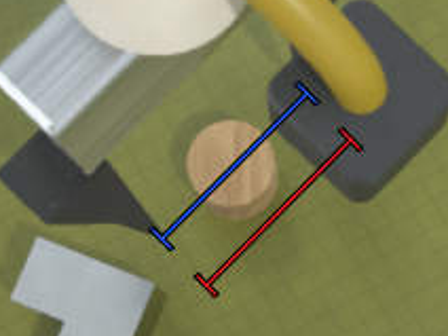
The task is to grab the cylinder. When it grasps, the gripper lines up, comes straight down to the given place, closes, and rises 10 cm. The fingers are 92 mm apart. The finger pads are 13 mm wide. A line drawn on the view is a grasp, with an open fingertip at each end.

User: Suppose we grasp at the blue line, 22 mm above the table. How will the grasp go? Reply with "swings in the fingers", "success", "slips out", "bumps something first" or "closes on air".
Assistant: success
